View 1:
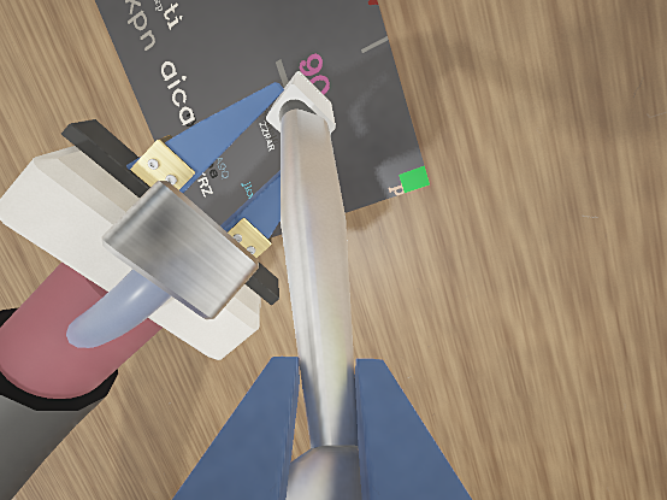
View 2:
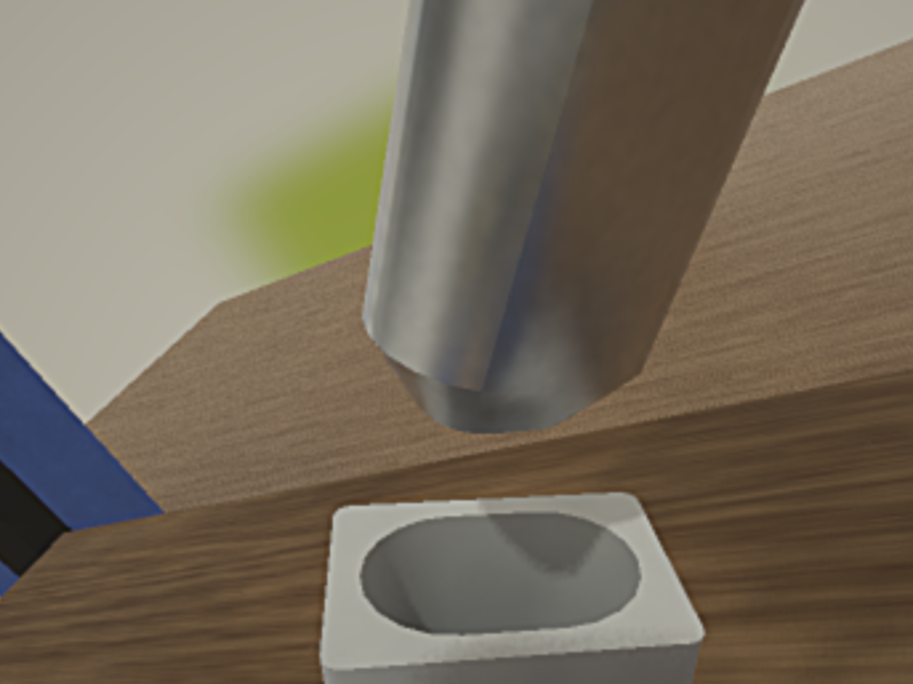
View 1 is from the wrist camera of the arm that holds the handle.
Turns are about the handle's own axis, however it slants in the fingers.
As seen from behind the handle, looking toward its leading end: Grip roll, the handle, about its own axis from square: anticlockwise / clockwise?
Clockwise

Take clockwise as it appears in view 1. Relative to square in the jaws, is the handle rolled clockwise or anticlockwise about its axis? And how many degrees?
Clockwise, 20.8°

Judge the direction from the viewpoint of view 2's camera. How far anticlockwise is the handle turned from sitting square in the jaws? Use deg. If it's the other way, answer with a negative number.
-20.8

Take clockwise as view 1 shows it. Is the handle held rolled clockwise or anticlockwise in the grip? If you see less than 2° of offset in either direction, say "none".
Clockwise
